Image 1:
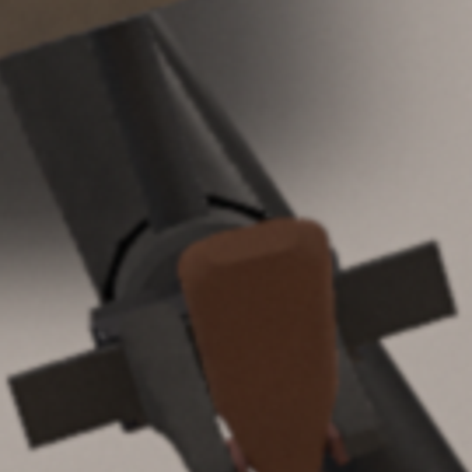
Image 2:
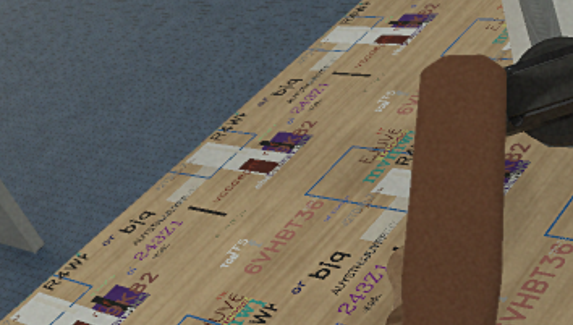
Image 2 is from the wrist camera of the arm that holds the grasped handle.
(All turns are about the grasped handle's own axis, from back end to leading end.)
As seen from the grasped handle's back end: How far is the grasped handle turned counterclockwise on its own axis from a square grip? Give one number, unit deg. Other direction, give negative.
5
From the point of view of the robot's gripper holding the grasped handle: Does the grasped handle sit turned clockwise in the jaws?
no
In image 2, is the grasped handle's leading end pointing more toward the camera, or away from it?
away
